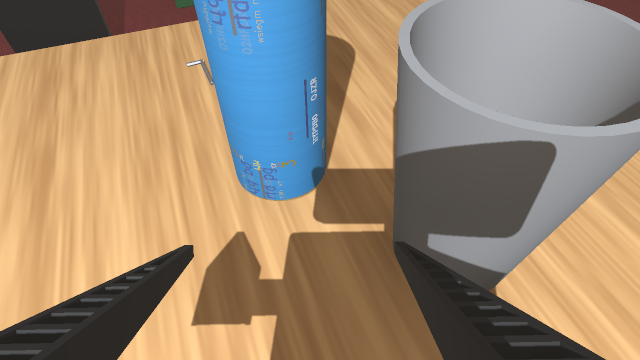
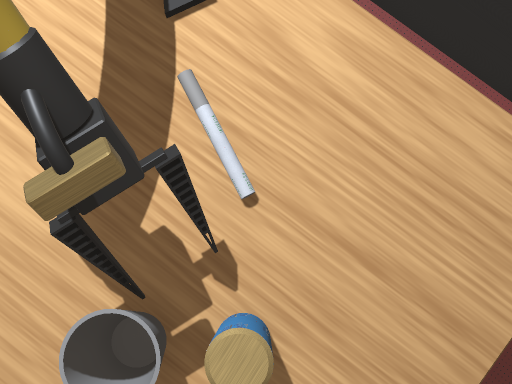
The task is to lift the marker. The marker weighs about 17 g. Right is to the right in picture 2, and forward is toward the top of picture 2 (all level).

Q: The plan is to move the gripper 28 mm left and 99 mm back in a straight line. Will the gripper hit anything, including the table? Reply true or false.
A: true
